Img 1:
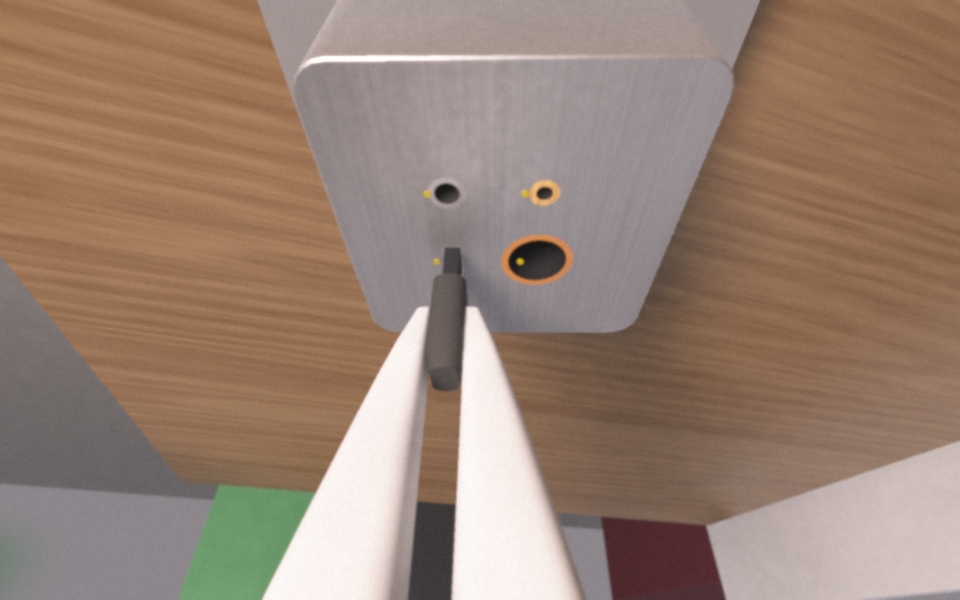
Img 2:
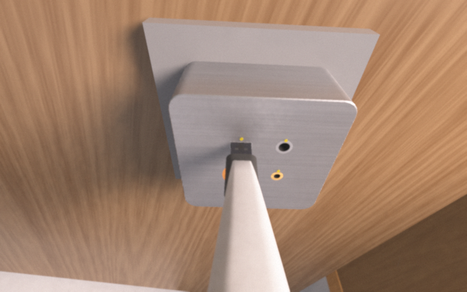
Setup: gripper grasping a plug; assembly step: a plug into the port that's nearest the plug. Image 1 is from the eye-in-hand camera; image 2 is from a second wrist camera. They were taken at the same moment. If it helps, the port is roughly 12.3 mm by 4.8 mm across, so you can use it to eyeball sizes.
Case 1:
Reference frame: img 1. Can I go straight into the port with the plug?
Yes. It's lined up and straight, so push it straight in.
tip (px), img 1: (453, 261)
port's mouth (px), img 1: (453, 261)
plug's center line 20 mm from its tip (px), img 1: (449, 312)
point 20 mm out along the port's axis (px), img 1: (450, 312)
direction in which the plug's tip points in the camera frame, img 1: [0.01, -0.79, 0.61]
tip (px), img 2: (240, 145)
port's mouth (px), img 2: (240, 145)
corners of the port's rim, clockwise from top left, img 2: (230, 142), (251, 142), (250, 149), (230, 148)
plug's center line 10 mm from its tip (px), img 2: (241, 157)
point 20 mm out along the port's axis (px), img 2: (241, 170)
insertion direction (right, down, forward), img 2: [0.00, -0.66, 0.75]
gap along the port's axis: 0.2 mm
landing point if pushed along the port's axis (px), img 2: (240, 145)
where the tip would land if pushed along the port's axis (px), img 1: (453, 261)
